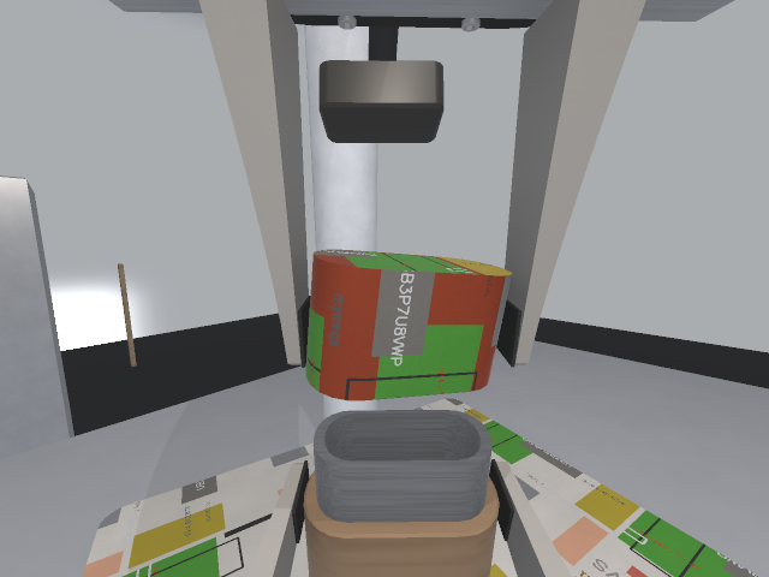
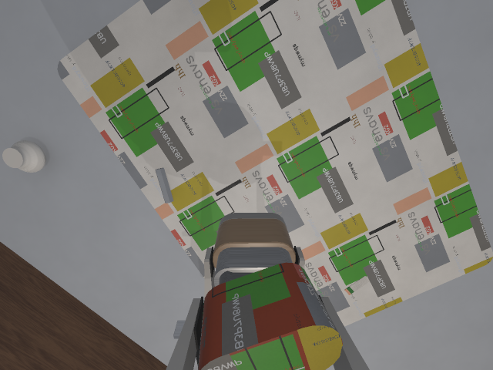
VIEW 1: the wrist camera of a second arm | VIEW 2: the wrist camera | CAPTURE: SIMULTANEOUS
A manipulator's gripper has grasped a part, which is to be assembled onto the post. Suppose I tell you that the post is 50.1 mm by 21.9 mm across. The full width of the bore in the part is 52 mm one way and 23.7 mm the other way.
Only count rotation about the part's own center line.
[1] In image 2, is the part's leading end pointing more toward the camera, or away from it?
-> away

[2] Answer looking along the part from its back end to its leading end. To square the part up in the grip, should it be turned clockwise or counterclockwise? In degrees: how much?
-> 17 degrees clockwise

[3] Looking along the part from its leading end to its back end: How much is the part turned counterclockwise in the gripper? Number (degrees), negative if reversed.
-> -17
